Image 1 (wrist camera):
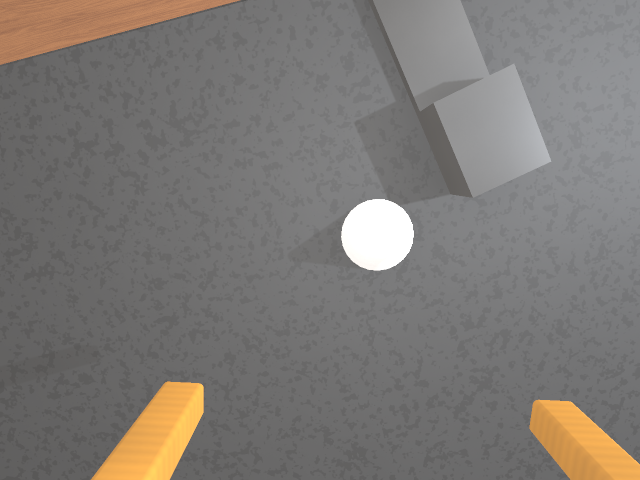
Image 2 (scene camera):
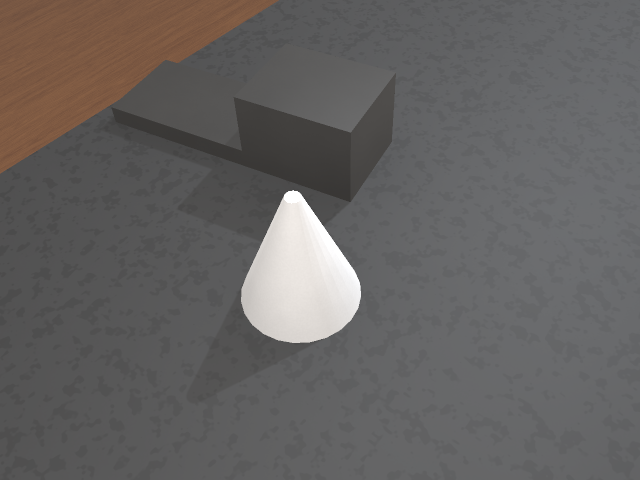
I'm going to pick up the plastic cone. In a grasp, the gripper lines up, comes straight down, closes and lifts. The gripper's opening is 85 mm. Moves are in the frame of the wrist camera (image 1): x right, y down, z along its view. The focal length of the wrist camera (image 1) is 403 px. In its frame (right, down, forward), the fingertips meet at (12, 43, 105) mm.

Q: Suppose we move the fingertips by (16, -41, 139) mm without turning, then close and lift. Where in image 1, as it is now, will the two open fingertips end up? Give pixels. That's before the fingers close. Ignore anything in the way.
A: (296, 239) and (437, 246)

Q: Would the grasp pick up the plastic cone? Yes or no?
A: Yes

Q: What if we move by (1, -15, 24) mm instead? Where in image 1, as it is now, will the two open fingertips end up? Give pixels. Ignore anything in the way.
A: (227, 323) and (492, 336)

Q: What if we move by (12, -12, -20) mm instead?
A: (234, 381) and (638, 400)

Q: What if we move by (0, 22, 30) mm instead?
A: (229, 428) and (483, 441)

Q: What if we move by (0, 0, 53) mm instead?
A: (243, 345) and (460, 356)

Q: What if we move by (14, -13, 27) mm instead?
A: (269, 327) and (528, 339)

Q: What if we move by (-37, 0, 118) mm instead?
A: (198, 314) and (352, 322)

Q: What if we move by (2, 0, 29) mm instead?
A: (236, 363) and (490, 376)
